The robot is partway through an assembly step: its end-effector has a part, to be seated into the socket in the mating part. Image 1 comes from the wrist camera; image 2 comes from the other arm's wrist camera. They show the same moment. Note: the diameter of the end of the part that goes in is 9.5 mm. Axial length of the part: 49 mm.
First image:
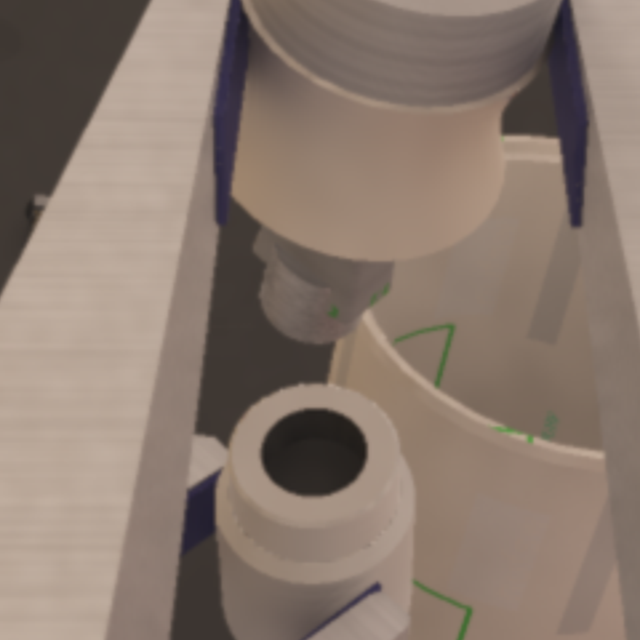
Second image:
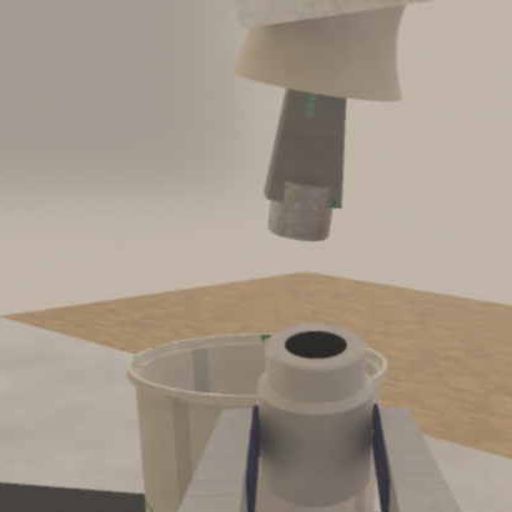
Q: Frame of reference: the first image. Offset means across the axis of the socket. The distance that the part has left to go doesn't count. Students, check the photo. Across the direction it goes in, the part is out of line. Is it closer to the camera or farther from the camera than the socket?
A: Farther
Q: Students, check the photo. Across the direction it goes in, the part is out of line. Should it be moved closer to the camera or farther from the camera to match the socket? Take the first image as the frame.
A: Closer
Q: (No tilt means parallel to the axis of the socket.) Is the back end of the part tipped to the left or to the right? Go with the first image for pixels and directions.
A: right
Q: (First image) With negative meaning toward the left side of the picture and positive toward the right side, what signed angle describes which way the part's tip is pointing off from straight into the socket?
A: -11°
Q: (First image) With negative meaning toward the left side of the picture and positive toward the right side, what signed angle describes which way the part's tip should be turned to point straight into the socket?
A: +11°
